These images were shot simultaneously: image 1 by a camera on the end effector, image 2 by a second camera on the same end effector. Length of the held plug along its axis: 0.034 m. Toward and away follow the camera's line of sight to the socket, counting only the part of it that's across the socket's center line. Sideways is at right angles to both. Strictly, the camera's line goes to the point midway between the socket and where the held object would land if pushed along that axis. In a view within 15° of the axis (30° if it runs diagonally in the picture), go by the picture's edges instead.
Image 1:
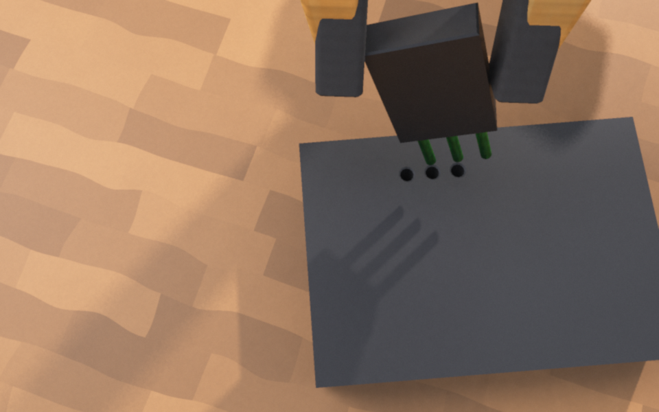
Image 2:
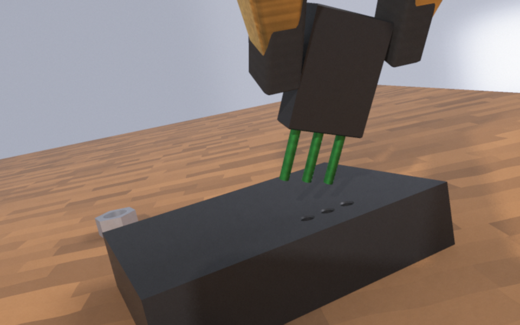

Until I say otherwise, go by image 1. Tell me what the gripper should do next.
Swing the held plug's upper end 24° to the right and 3° toward the viewer, pivoting on its lower end. Turn it 7° anticlockwise, as seen from its upper end. Move the held plug 3 mm to the left and 2 mm toward the viewer. Then guide it straight in.

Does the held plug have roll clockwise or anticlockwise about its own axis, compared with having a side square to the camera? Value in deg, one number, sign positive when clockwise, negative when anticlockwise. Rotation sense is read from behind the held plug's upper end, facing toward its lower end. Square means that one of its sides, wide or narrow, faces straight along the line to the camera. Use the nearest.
13
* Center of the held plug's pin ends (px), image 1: [458, 157]
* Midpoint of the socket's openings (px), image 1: [432, 172]
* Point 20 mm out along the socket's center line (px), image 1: [450, 134]
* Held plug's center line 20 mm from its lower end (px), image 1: [437, 90]
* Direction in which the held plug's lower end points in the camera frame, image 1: [0.34, 0.47, 0.81]
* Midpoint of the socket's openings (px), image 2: [327, 210]
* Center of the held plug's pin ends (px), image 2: [306, 181]
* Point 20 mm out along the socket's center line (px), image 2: [310, 117]
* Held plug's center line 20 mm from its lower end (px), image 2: [330, 85]
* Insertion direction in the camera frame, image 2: [0.20, 0.96, 0.19]
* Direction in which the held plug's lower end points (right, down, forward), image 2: [-0.21, 0.93, 0.29]
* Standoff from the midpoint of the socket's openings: 8 mm
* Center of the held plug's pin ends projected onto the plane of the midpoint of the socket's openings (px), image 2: [313, 216]
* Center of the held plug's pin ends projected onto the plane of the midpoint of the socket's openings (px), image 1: [450, 170]
